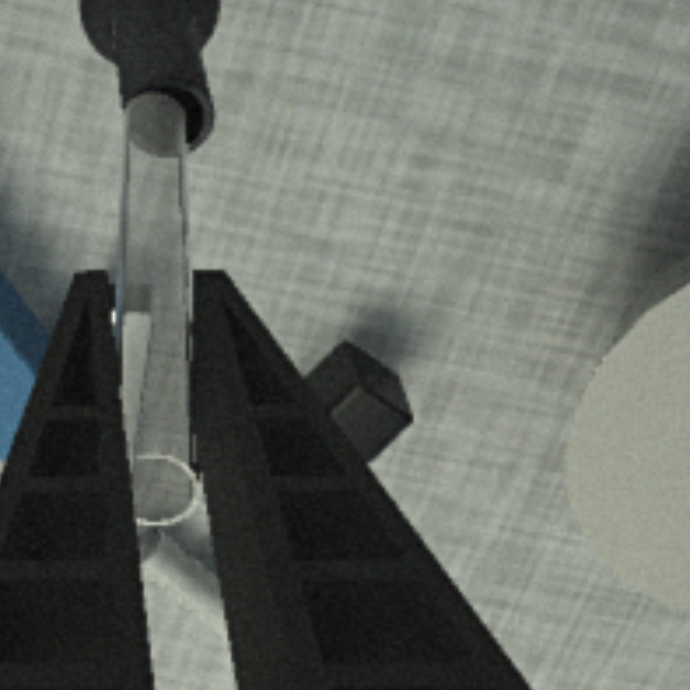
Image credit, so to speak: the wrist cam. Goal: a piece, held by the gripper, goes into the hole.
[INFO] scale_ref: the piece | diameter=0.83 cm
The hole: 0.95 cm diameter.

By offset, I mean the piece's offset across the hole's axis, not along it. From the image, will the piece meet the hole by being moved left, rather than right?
No
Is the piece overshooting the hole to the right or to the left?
left
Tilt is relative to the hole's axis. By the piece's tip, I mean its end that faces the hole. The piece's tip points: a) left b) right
b
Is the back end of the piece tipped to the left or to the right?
left
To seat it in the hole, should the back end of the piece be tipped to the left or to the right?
right
